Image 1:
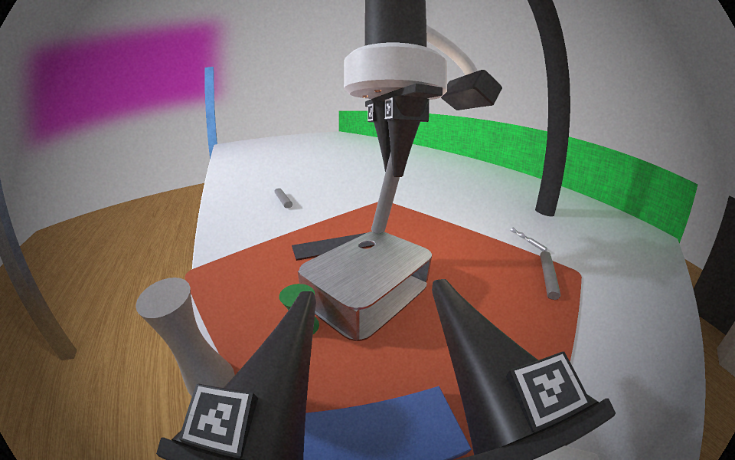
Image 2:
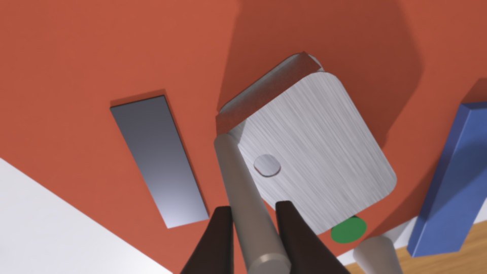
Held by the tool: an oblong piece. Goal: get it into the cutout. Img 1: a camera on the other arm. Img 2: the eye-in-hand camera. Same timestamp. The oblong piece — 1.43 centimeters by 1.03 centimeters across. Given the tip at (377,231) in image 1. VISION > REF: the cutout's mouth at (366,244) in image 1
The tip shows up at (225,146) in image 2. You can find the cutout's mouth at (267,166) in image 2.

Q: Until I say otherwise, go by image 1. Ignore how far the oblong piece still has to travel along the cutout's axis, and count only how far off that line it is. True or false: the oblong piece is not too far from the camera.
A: False
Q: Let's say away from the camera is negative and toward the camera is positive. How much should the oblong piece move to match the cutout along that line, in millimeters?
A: +24.6 mm
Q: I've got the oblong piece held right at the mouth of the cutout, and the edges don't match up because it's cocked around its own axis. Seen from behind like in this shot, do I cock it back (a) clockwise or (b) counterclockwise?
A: b
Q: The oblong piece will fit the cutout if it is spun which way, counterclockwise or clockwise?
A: counterclockwise
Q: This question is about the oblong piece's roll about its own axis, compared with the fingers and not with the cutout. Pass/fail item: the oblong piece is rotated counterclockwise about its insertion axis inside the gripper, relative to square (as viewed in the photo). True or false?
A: True
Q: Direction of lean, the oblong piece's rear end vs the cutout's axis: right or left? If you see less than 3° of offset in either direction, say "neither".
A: Right
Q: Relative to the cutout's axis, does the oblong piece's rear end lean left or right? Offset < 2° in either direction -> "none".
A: Right
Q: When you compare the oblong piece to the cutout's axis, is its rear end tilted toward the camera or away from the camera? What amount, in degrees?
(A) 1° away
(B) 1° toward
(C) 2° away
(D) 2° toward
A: D
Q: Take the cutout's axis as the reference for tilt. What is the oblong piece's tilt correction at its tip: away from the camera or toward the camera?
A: The tip needs 2° toward the camera.
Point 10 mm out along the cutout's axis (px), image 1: (367,234)
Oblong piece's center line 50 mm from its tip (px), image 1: (390,181)
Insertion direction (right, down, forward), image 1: [-0.02, 0.90, 0.43]
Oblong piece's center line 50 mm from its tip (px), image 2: (245,200)
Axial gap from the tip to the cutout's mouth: 1.2 mm
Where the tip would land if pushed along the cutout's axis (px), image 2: (225,144)
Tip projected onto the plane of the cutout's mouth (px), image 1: (377,232)
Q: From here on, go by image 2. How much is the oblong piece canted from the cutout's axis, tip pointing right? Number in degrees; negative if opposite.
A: -6
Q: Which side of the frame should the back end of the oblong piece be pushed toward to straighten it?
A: Left
